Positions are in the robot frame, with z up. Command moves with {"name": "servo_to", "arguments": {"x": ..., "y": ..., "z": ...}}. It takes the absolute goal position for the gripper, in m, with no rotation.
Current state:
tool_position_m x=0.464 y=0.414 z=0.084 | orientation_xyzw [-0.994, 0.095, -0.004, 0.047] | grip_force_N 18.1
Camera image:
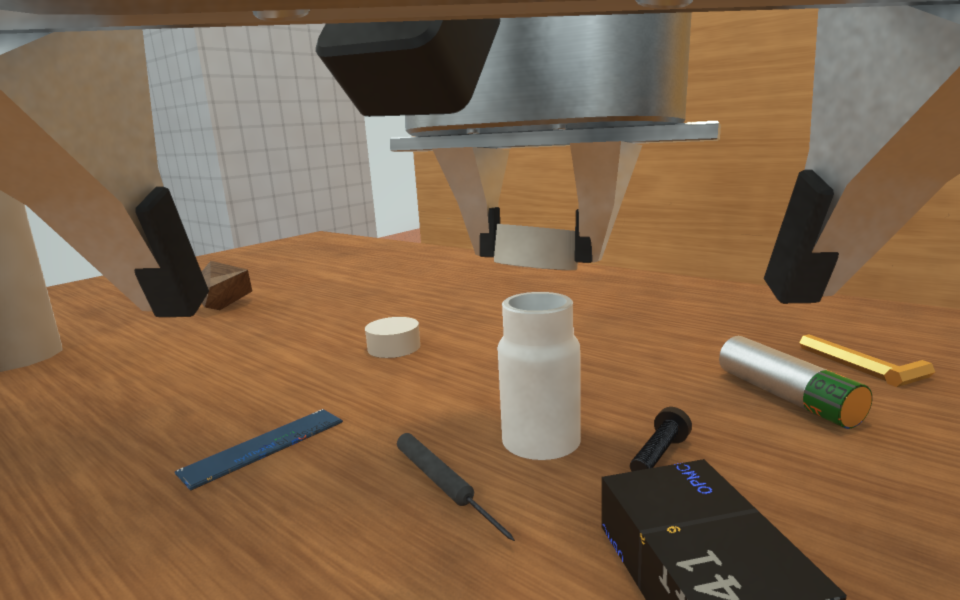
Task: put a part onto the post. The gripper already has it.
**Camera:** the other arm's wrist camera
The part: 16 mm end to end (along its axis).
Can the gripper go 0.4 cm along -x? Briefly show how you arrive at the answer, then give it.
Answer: Now at x=0.464 y=0.414 z=0.084
Move by x=-0.004 y=0.000 z=0.000
x: 0.464 - 0.004 = 0.460
y: 0.414 + 0.000 = 0.414
z: 0.084 + 0.000 = 0.084
Answer: {"name": "servo_to", "arguments": {"x": 0.460, "y": 0.414, "z": 0.084}}
